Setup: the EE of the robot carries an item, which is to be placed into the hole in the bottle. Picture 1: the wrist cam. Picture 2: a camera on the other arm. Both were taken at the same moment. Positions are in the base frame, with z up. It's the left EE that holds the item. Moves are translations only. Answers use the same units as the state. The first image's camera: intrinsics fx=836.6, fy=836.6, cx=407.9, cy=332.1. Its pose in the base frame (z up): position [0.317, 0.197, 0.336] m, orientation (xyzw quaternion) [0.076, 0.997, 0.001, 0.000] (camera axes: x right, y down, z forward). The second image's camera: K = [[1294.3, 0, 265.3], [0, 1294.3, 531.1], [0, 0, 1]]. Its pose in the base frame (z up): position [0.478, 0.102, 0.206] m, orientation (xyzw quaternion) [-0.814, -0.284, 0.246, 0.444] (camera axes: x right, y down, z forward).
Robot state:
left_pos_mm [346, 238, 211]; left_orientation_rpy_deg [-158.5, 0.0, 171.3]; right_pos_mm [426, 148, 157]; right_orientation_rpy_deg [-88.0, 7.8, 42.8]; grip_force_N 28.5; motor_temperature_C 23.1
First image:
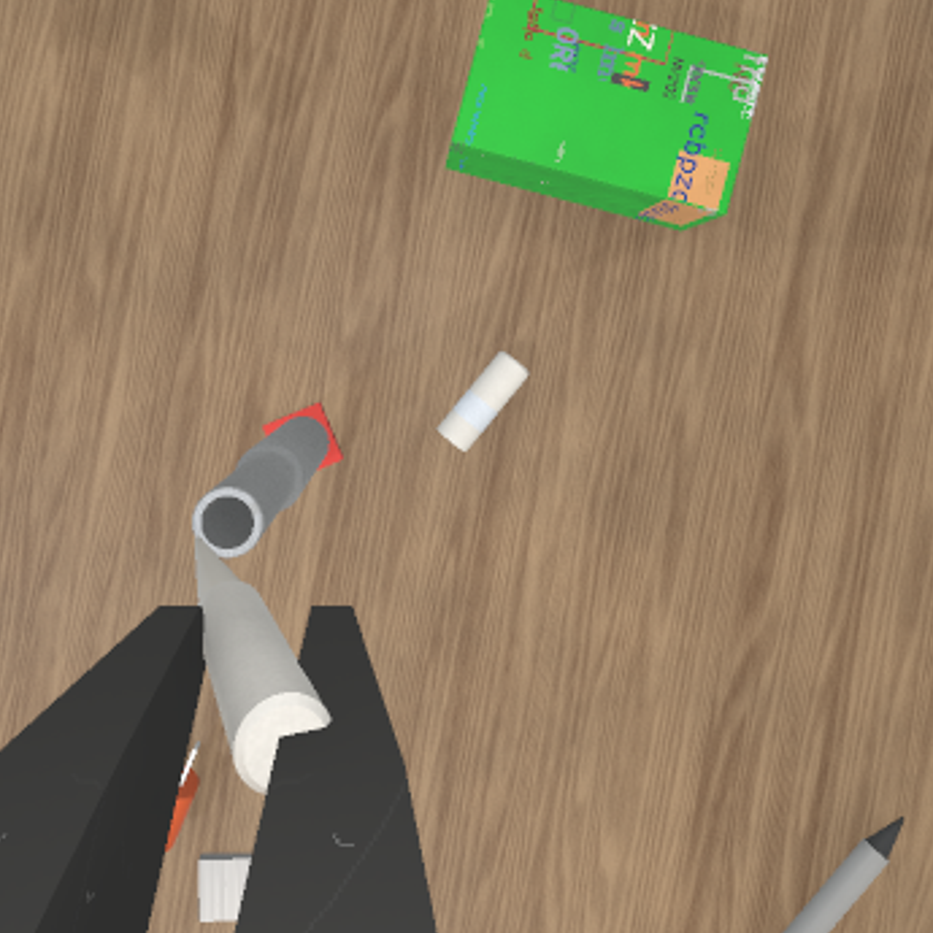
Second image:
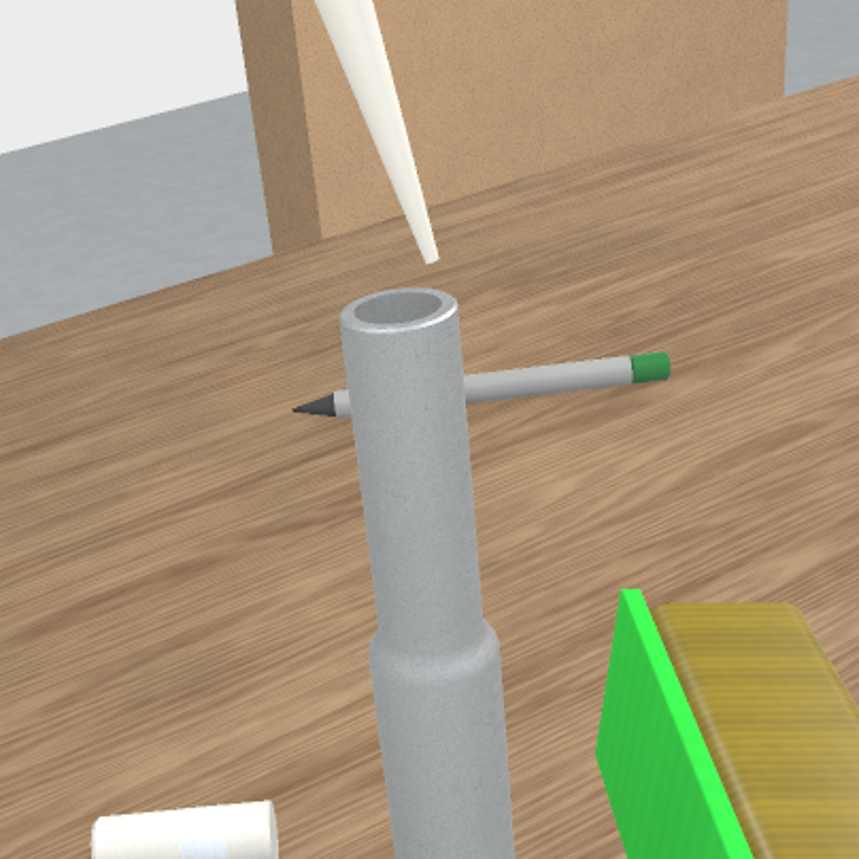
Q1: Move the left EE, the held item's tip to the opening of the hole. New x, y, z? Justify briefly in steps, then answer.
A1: Now at [346, 238, 211]
Move by [-5, -2, -7]
x: 346 - 5 = 341
y: 238 - 2 = 236
z: 211 - 7 = 204
Final answer: [341, 236, 204]
